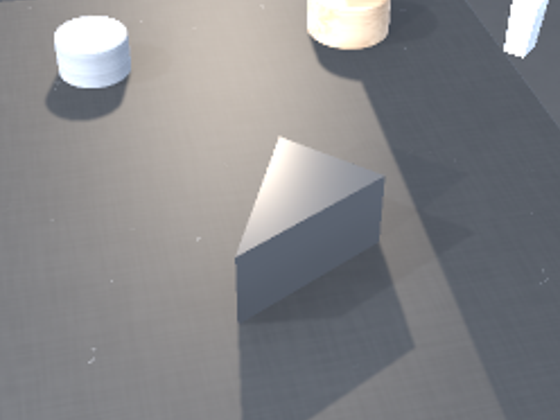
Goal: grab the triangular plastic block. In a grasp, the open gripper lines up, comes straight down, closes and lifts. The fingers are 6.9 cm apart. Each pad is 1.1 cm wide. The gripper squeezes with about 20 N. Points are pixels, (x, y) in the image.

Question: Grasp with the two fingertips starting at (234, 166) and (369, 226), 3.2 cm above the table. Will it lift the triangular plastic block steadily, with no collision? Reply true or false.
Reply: true
